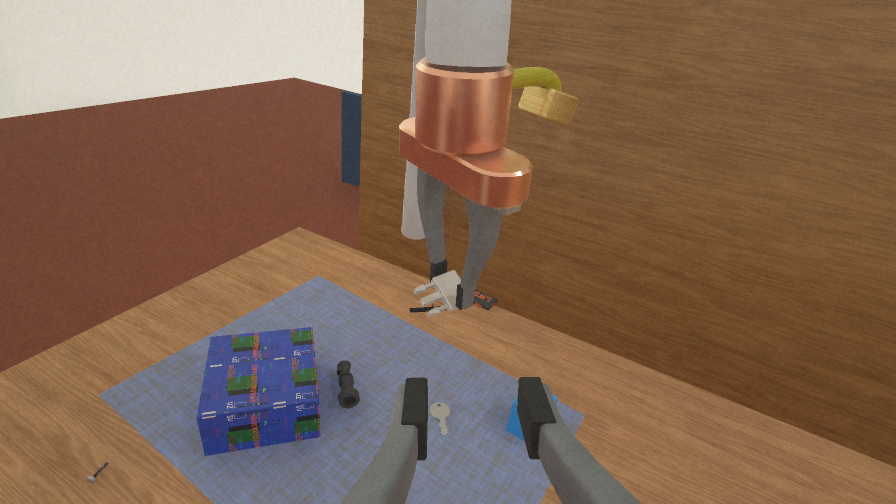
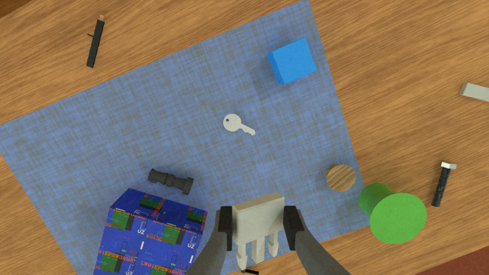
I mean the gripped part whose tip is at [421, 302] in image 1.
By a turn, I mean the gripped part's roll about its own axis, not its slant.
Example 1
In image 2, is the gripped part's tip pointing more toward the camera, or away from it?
Away
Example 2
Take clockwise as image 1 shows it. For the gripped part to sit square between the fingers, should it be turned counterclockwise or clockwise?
Counterclockwise
